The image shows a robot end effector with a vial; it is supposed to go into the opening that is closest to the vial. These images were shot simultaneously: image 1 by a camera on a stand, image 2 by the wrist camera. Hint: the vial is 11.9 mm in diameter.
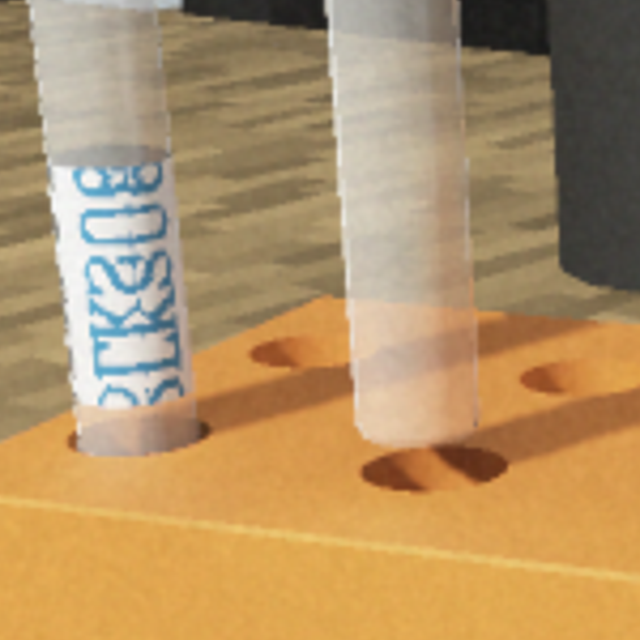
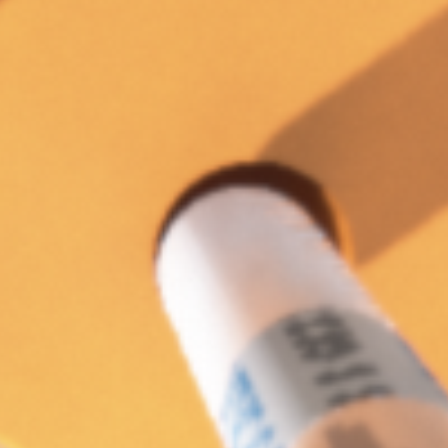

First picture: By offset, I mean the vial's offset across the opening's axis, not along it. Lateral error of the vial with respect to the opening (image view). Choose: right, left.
Left
